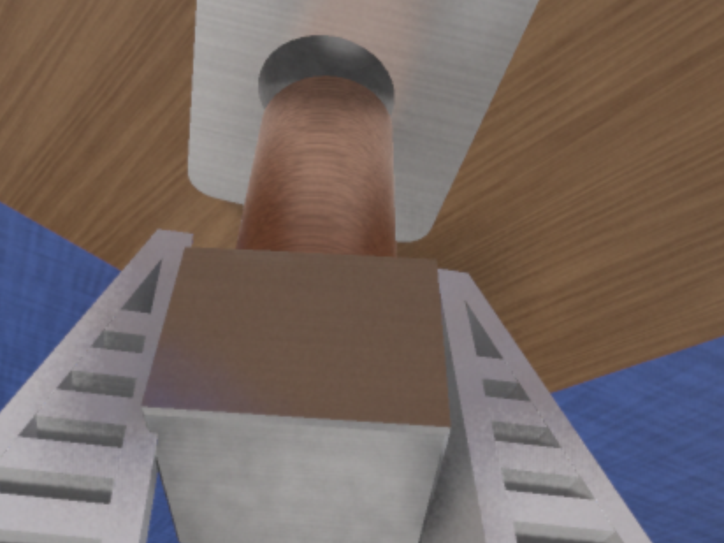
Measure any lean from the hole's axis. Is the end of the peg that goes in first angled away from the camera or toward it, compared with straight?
away
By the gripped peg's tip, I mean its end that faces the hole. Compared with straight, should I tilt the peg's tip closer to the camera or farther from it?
Closer to the camera.
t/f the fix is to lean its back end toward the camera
false
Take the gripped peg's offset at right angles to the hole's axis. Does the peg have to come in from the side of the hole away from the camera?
Yes
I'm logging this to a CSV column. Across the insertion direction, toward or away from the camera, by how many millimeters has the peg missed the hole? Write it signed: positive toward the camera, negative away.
-7
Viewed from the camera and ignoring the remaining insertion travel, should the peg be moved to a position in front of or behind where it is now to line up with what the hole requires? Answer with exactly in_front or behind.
in_front
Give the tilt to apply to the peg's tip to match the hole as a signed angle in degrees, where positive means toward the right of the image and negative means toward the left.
+4°
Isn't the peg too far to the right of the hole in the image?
Yes
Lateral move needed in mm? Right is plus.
-2 mm
